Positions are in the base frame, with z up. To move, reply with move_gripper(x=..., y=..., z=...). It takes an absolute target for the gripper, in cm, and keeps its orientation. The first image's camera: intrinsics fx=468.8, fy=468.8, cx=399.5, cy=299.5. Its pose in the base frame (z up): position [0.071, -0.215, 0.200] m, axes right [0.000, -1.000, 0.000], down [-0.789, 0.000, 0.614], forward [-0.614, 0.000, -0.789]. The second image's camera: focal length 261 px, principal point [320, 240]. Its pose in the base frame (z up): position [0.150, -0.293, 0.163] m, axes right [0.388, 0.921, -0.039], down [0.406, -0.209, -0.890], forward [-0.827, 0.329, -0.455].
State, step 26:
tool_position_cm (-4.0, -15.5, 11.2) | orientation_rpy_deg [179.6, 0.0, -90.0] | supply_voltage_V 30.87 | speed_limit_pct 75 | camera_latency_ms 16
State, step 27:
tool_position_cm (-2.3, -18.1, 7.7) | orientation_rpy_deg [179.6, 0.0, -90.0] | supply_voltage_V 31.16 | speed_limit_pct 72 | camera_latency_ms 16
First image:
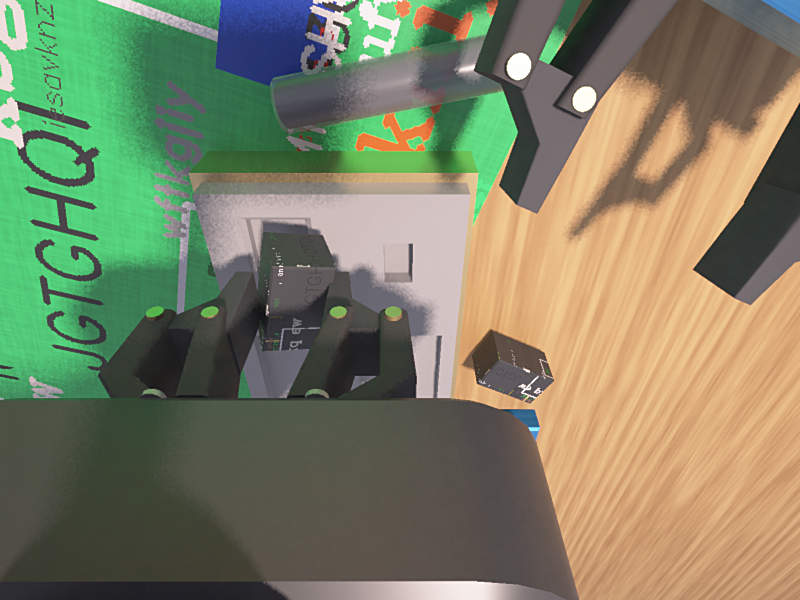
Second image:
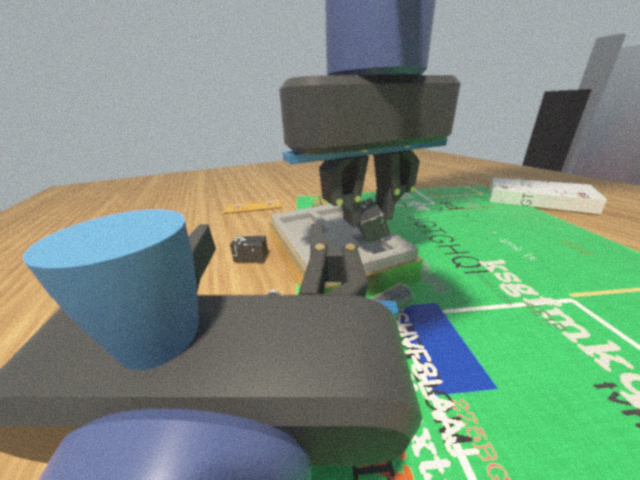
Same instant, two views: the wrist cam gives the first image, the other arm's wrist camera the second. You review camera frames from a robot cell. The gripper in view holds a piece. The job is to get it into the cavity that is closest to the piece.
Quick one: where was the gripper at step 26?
(-4.0, -15.5, 11.2)

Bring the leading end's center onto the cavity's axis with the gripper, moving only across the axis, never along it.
move_gripper(x=-2.8, y=-17.5, z=7.7)
